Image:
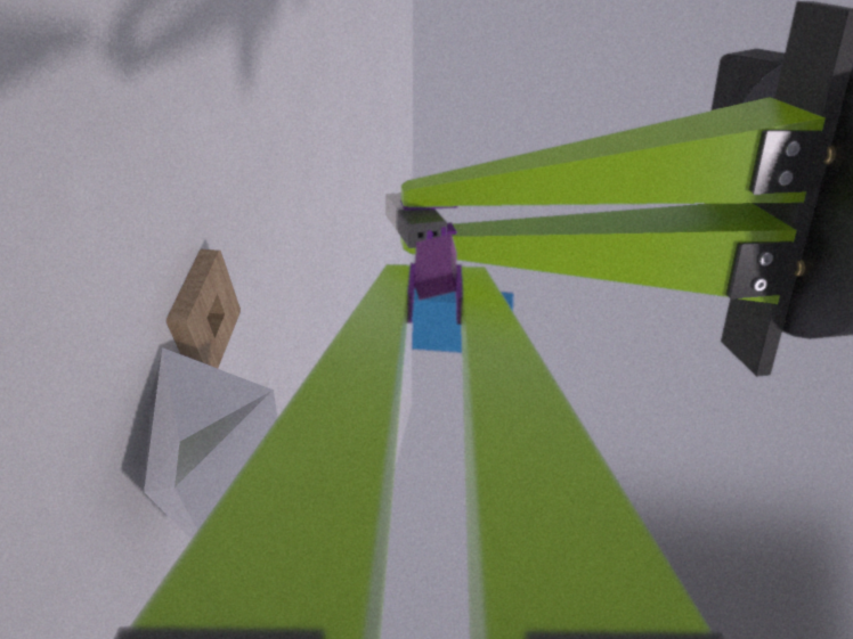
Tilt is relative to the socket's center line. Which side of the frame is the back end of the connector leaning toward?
Left
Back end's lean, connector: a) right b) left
b
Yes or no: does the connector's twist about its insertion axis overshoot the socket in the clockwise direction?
No
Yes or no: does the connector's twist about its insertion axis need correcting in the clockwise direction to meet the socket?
Yes
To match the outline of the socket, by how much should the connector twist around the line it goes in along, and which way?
Clockwise, 17°.
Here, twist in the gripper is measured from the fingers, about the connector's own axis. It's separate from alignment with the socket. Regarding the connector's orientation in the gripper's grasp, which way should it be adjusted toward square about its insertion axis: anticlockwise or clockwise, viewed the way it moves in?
Clockwise
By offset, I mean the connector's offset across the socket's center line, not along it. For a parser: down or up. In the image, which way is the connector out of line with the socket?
up
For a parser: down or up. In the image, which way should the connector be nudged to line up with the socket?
down
